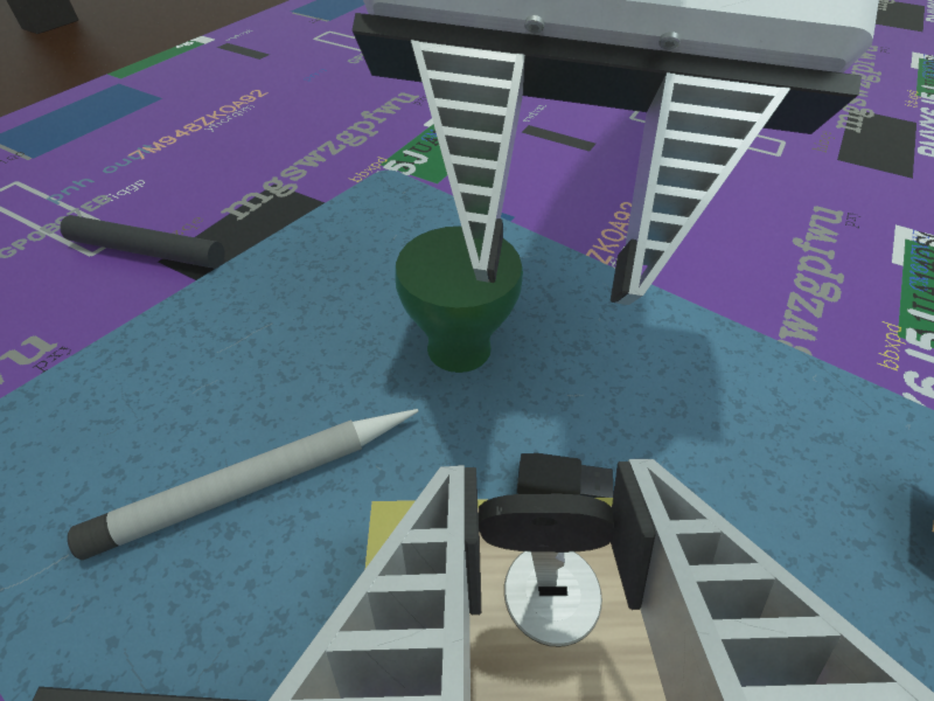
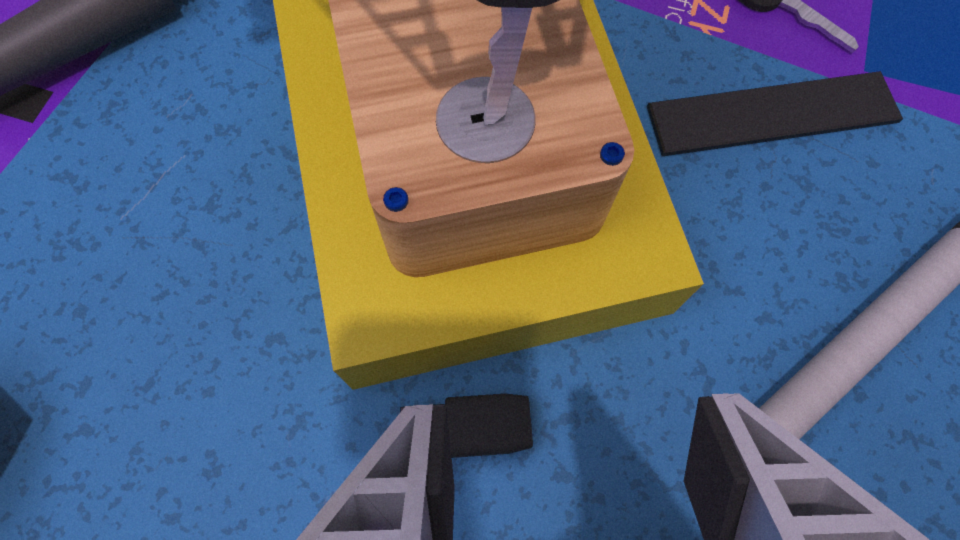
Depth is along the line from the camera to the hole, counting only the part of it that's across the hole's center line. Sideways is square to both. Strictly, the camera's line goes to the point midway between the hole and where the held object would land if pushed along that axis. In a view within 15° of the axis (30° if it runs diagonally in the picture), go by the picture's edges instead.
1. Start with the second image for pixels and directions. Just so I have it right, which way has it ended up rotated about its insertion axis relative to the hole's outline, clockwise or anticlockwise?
Clockwise
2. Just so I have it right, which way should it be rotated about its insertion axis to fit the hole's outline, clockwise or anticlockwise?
Anticlockwise
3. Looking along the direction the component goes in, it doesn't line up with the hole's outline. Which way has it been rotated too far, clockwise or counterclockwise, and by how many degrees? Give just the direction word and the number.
clockwise 5
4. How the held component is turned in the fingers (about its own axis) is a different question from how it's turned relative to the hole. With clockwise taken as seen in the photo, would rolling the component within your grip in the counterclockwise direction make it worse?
No
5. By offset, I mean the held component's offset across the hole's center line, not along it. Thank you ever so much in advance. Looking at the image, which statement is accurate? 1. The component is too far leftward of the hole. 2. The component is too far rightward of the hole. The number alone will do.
2
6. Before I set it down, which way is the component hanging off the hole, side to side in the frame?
Right
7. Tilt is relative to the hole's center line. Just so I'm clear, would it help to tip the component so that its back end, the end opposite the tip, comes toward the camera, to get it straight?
Yes
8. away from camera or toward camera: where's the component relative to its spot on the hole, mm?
toward camera, 2 mm
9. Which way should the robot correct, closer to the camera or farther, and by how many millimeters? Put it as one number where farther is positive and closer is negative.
+2 mm
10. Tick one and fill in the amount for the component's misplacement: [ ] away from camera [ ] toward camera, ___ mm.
Toward camera, 2 mm
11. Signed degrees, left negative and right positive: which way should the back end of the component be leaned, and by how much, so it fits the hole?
-7°
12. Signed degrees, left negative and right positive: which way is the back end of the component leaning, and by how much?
+7°
